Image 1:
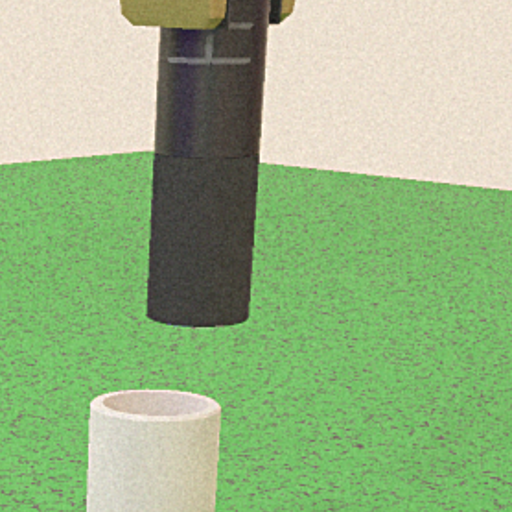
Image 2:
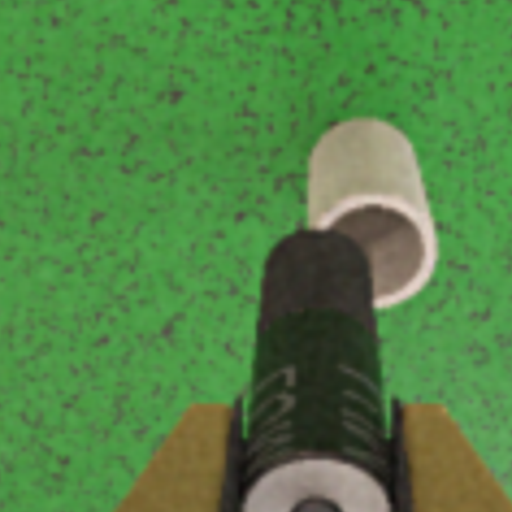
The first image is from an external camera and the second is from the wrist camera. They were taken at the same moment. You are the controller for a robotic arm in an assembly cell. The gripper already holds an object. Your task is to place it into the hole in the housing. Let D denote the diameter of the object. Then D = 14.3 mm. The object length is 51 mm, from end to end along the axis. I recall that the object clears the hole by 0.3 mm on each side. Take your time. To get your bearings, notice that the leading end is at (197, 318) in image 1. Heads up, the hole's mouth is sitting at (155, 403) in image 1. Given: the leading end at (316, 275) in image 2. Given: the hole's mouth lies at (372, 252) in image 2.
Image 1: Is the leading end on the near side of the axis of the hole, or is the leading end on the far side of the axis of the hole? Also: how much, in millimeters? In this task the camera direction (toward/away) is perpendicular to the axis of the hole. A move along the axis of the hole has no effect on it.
6 mm to the far side

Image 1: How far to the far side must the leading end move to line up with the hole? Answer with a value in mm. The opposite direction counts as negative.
-6
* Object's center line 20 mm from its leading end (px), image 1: (205, 171)
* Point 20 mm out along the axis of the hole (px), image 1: (162, 258)
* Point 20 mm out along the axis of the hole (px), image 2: (380, 320)
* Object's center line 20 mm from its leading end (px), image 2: (316, 351)
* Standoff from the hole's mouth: 11 mm
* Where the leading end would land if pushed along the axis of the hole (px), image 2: (316, 241)
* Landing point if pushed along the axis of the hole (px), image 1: (192, 394)
